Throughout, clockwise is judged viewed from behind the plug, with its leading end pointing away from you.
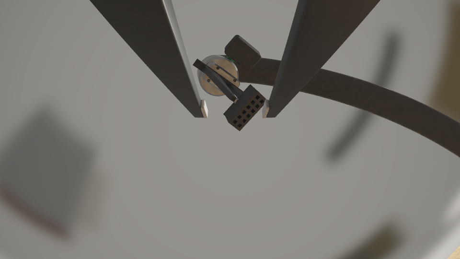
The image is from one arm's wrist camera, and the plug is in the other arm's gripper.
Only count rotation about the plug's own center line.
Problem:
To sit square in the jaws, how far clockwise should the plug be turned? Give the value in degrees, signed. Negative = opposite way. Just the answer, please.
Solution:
5
